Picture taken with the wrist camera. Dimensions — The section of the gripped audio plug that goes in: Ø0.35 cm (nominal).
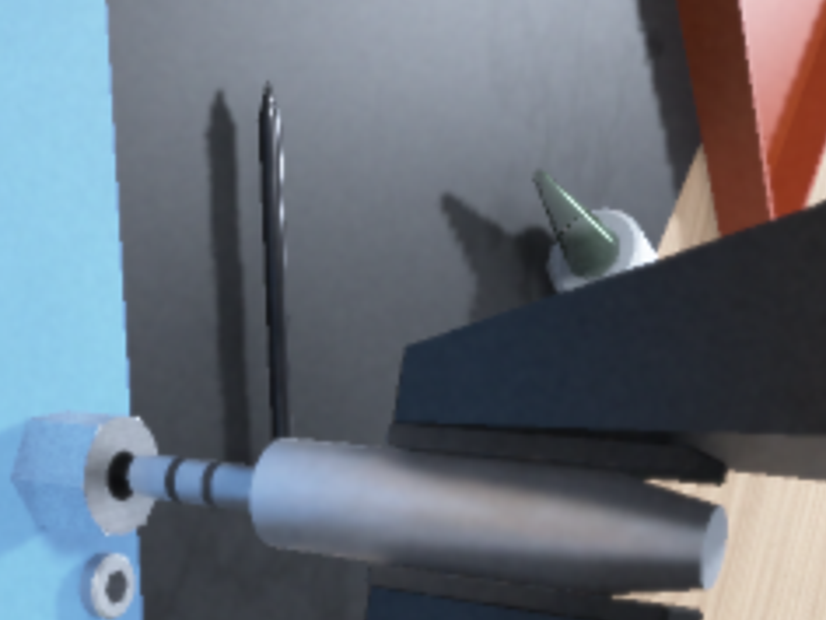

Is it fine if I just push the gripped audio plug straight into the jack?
Yes. It's lined up and straight, so slide it straight in.
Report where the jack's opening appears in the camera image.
(122,475)
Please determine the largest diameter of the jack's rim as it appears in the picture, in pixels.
51
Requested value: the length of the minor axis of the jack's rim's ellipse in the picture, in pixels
32
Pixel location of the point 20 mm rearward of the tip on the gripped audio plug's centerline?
(349,501)
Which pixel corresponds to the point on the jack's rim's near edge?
(106,474)
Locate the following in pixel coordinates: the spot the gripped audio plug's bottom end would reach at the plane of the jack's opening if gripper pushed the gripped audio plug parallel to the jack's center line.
(123,472)
